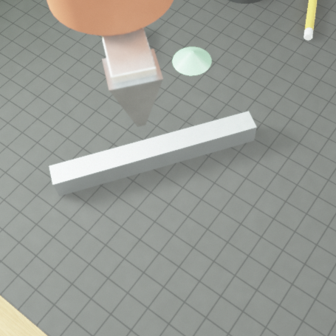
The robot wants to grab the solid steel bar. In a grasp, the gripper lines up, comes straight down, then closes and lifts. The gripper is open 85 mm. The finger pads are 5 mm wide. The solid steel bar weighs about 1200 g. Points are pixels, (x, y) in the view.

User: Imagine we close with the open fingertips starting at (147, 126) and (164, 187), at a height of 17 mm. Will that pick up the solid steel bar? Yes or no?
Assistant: Yes
